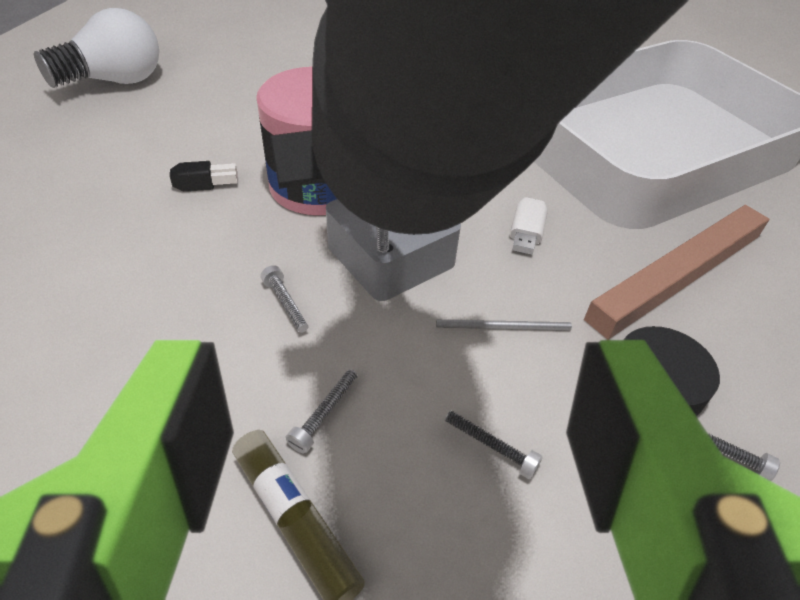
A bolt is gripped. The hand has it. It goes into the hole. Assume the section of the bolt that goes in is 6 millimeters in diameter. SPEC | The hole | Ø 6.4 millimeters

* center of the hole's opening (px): (387, 247)
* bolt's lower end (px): (382, 249)
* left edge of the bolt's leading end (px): (377, 249)
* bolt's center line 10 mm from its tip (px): (382, 234)
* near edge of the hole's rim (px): (387, 252)
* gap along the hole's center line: 2 mm
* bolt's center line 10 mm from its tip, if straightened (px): (383, 234)
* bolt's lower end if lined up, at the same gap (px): (387, 244)
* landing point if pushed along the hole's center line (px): (382, 252)

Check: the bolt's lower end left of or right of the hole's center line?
left

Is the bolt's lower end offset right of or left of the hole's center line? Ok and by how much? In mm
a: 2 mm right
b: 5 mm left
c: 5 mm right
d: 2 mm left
d

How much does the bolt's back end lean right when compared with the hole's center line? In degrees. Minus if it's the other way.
-2

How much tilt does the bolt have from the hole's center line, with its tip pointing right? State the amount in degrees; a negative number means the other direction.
2

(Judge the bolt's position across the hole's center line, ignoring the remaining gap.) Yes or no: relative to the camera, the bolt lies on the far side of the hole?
No

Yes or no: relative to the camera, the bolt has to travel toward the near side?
No

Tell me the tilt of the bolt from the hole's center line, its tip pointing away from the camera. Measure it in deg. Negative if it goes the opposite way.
0
